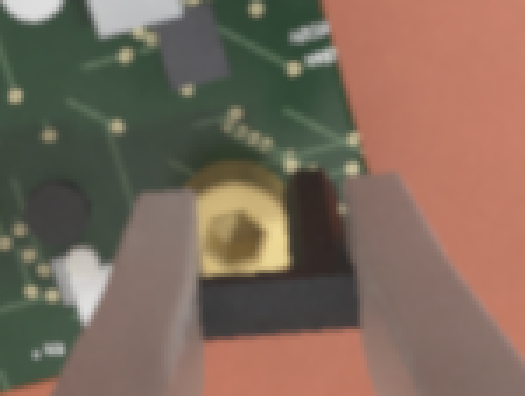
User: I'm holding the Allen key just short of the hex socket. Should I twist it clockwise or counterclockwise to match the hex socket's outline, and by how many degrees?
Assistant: Counterclockwise, 11 degrees.
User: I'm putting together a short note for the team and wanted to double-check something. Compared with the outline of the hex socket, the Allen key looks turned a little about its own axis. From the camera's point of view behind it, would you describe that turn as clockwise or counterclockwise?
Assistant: Clockwise
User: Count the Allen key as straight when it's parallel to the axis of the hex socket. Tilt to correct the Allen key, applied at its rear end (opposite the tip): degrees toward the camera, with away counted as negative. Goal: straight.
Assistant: -2°
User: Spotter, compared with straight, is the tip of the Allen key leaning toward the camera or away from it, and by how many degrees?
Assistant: Away from the camera, 2°
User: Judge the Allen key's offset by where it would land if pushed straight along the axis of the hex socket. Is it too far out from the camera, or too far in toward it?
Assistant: Too far in toward the camera, 7 mm.
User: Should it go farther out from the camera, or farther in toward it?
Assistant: Farther out from the camera, 7 mm.
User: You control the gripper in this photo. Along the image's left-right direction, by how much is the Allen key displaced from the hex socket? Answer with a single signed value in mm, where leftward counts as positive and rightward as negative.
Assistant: -9 mm
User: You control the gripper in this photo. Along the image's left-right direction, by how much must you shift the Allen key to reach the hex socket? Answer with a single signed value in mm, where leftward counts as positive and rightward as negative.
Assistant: +9 mm
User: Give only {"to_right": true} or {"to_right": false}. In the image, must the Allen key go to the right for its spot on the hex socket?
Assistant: {"to_right": false}
